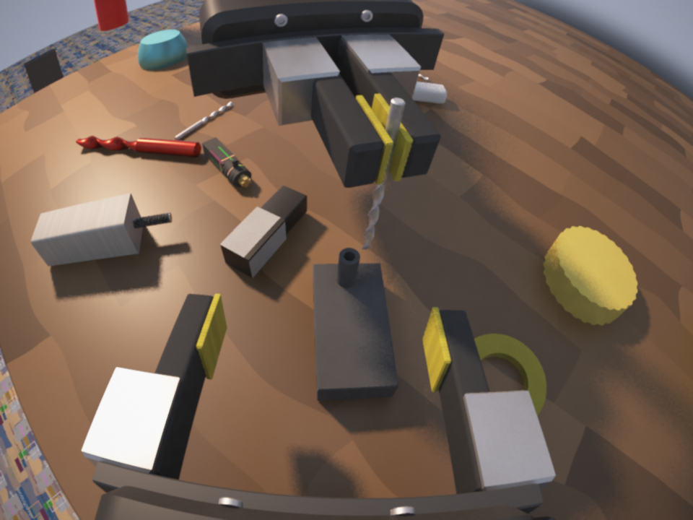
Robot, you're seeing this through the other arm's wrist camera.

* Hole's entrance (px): [349, 256]
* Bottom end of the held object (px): [366, 247]
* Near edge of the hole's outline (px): [348, 260]
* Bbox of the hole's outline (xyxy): [343, 251, 355, 260]
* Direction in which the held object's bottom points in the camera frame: [-0.12, 0.62, 0.77]
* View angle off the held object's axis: 41.3°
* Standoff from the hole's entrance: 17 mm

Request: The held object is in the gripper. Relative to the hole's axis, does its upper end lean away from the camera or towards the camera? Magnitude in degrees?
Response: Away, 1.4°

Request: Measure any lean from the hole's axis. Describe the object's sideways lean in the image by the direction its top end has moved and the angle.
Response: Right, 1.5°

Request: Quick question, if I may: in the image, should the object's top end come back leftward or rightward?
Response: It should come back 1.5° leftward.

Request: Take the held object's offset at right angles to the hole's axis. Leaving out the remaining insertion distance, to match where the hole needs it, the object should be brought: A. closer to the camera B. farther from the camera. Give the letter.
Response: B

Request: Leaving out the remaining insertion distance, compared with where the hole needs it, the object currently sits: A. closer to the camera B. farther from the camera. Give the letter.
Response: A
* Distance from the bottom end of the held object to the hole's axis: 10 mm
